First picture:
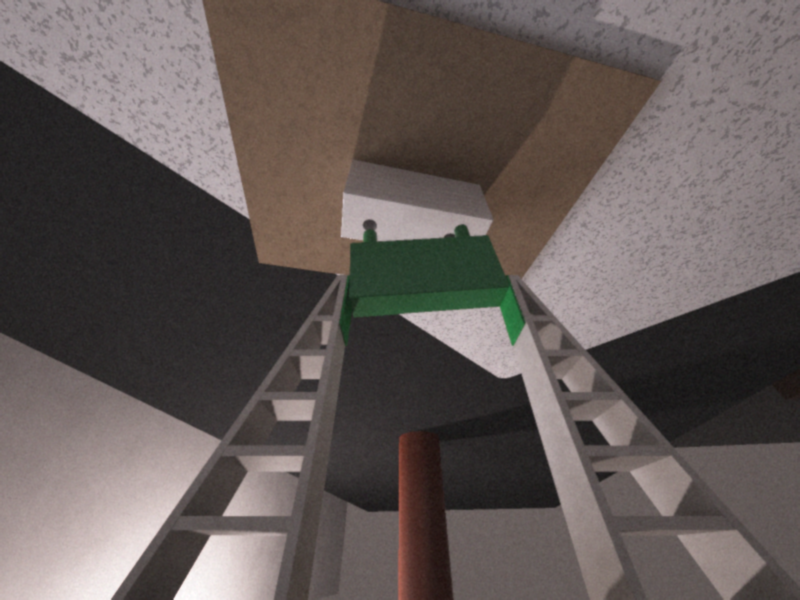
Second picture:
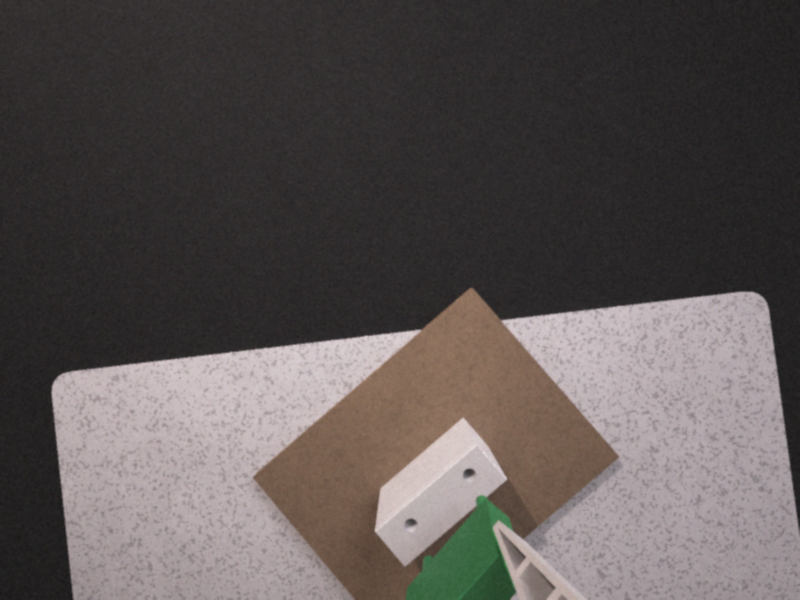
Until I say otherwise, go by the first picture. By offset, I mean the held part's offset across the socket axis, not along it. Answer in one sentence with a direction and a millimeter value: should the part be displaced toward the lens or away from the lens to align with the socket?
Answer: It should be displaced 8.3 mm away from the lens.
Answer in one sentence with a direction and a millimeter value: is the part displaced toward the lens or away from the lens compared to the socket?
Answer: It is displaced 8.3 mm toward the lens.
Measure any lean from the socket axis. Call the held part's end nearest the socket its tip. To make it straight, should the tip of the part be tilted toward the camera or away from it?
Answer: The tip should be tilted 5° away from the camera.
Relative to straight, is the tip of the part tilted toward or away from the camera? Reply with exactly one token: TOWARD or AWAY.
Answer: TOWARD
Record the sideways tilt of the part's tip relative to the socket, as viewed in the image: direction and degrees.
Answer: Left, 5°
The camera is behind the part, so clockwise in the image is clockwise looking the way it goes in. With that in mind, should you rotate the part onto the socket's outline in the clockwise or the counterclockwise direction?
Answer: Rotate it in the clockwise direction.
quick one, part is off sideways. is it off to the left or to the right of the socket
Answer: to the right
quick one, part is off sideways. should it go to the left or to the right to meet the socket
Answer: to the left
